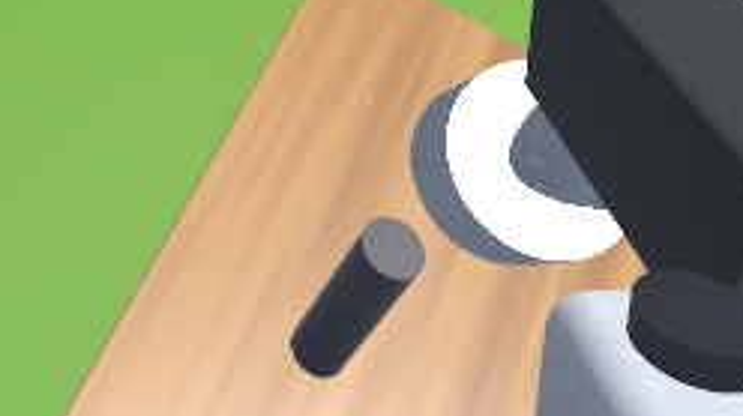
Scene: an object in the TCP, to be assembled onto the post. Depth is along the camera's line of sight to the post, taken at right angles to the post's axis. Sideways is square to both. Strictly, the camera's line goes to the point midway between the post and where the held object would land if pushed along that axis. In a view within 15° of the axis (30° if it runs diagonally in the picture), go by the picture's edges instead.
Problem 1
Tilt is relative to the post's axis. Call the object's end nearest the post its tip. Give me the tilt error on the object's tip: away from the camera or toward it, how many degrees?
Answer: Away from the camera, 18°

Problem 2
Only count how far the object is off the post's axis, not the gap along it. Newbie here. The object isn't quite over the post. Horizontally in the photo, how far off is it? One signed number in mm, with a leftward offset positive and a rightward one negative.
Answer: -3.5 mm

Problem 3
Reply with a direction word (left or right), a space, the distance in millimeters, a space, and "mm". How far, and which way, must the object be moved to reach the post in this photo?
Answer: left 3.5 mm

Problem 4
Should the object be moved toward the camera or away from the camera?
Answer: away from the camera

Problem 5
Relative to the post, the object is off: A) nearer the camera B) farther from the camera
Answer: A

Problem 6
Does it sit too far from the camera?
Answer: No.

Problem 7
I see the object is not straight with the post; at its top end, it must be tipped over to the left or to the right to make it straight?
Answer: It must be tipped to the left.

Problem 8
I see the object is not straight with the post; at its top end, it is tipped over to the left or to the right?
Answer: It is tipped to the right.

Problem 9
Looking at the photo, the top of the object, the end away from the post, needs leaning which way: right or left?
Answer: left
